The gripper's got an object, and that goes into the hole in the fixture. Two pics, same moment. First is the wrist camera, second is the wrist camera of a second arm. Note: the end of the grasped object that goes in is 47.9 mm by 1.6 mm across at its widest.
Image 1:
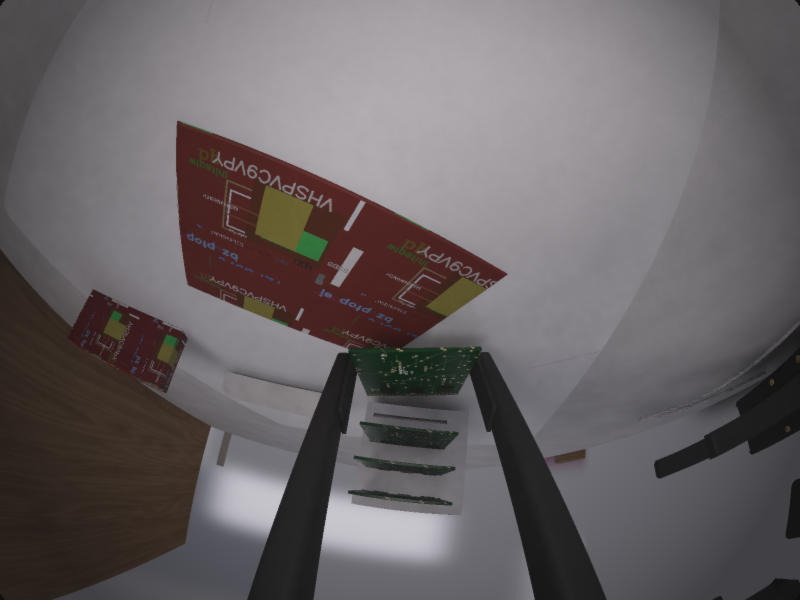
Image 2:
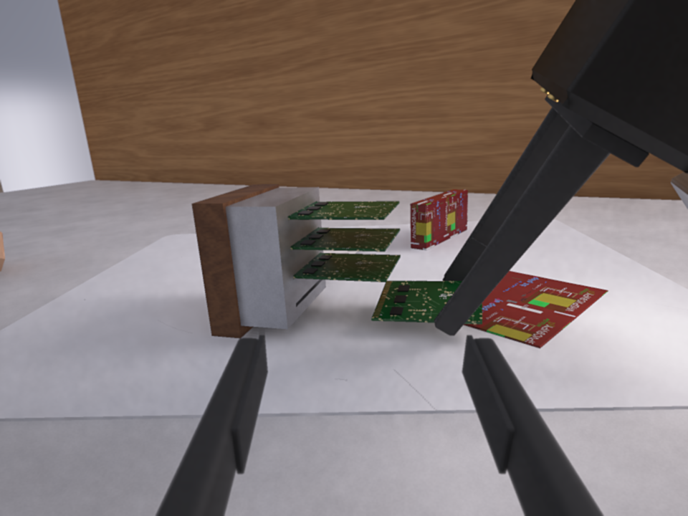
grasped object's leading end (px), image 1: (412, 394)
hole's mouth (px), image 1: (410, 419)
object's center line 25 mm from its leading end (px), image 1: (413, 380)
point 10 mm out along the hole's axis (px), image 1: (410, 415)
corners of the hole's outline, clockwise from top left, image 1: (374, 412), (447, 420), (446, 424), (373, 416)
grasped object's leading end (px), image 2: (379, 299)
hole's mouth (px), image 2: (310, 290)
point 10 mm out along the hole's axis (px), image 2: (325, 291)
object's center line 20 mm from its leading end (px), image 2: (412, 299)
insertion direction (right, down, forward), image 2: [-0.96, -0.03, 0.28]
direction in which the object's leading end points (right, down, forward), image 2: [-0.96, 0.01, 0.29]
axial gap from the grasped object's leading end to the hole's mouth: 4.46 cm
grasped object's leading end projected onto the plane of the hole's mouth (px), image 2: (310, 295)
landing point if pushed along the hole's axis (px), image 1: (410, 414)

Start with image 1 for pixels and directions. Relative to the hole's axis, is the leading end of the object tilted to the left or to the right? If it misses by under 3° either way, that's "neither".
neither

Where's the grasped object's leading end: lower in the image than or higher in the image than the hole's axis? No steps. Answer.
higher

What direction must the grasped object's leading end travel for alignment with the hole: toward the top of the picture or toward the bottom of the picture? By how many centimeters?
0.34 cm down

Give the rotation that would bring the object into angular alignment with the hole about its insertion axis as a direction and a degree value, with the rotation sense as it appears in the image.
clockwise 7 deg

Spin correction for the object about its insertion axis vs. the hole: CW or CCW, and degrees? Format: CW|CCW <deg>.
CW 7

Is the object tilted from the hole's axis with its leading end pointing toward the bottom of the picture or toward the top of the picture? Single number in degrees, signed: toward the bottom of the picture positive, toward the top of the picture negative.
-2
